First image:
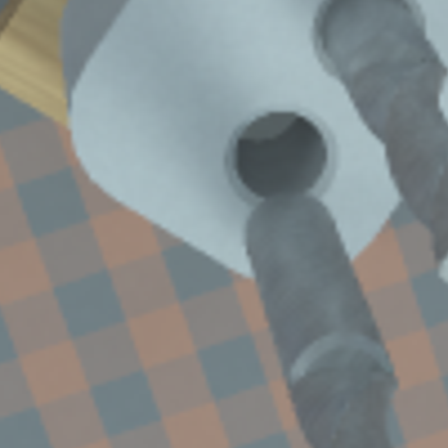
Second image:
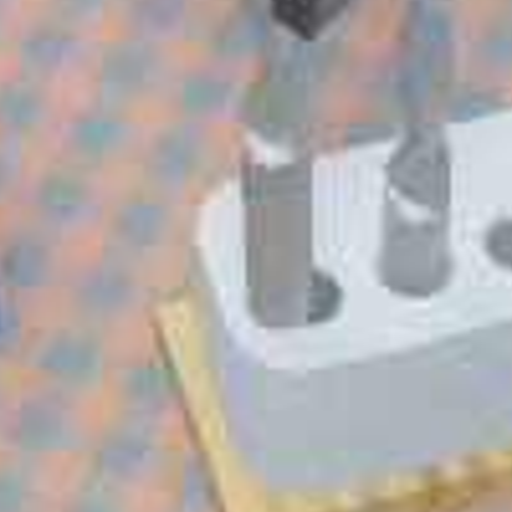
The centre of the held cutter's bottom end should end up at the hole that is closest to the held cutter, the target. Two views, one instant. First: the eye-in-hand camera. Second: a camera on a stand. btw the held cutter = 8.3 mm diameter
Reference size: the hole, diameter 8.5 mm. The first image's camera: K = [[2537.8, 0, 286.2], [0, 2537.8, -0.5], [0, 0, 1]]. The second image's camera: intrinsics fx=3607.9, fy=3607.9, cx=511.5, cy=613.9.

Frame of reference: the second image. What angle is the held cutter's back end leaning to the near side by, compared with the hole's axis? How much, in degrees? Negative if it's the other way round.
+0.4
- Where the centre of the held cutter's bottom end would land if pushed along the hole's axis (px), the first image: (284, 219)
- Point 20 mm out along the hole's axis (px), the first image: (309, 232)
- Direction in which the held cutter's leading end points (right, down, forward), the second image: [-0.04, 0.50, 0.87]
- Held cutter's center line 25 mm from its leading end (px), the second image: (276, 185)
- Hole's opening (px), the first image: (281, 159)
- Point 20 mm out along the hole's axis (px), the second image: (306, 195)
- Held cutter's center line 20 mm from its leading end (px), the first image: (317, 314)
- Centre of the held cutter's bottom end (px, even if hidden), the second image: (280, 306)
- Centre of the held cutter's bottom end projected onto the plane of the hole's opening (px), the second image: (280, 322)
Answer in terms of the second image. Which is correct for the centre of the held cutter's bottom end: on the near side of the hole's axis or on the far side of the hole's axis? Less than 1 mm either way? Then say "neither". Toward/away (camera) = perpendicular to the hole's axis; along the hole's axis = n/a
Near side
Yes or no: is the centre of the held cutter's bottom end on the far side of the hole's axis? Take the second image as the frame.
No
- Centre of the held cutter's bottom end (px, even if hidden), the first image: (288, 231)
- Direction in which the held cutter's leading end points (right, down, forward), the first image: [-0.12, -0.25, 0.96]
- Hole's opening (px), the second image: (308, 292)
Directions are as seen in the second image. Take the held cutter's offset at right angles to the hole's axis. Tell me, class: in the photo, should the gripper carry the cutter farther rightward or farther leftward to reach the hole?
It should carry it farther rightward.
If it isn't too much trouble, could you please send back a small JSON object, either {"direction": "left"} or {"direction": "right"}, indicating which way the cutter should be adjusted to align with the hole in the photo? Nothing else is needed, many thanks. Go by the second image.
{"direction": "right"}
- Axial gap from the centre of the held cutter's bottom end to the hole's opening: 3.4 mm
